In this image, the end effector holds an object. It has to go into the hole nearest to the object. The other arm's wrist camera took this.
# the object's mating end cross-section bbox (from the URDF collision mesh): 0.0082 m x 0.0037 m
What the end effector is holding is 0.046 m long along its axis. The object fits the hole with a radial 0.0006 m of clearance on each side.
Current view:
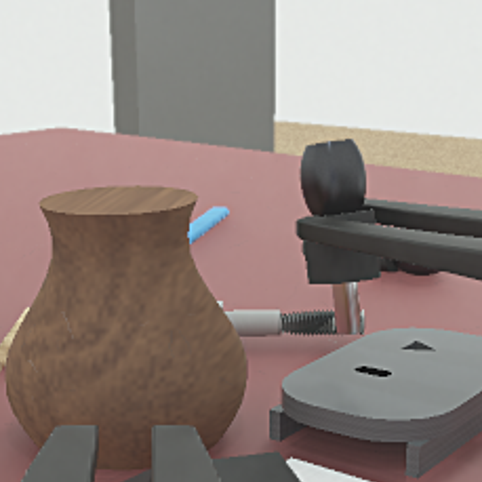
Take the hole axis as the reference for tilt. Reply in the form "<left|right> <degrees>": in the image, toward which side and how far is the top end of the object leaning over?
left 8

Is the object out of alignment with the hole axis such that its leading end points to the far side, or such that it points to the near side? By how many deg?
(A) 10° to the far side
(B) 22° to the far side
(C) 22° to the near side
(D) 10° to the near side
D

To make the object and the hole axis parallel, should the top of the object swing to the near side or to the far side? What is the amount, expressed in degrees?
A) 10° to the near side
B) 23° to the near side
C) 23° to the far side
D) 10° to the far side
A

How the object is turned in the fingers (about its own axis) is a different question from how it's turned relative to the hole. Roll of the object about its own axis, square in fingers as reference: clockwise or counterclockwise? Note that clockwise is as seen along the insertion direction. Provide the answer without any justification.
clockwise

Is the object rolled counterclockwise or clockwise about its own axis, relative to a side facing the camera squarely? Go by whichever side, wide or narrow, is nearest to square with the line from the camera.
counterclockwise

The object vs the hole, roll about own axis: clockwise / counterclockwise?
clockwise
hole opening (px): (373, 371)
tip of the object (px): (349, 332)
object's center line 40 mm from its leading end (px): (331, 166)
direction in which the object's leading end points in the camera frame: [0.13, 0.98, 0.14]
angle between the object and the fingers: 104°
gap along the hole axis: 0.0098 m
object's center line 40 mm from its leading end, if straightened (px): (354, 166)
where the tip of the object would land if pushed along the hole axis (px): (348, 371)
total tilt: 13°
